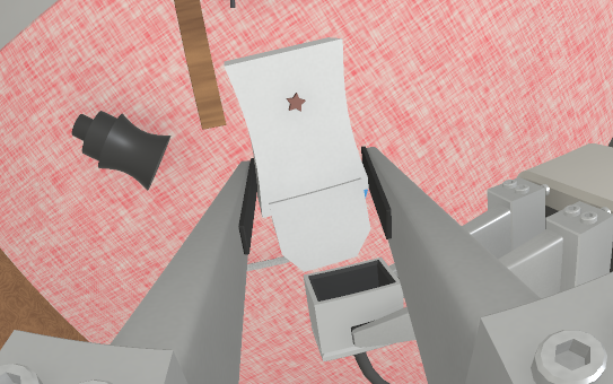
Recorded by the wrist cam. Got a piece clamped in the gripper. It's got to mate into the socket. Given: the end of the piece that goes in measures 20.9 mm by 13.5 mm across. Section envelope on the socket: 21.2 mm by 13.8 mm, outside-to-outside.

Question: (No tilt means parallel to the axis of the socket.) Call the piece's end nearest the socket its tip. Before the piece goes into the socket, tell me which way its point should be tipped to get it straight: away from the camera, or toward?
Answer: Toward

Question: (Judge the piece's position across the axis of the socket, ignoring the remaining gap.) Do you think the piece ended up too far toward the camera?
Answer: Yes

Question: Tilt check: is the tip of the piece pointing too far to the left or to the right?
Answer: right

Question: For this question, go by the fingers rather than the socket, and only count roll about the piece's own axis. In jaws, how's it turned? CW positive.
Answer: -10°

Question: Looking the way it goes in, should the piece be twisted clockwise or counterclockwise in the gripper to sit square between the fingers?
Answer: It should be twisted clockwise in the gripper.

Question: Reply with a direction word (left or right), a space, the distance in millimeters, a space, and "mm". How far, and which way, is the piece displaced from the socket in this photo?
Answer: left 6 mm
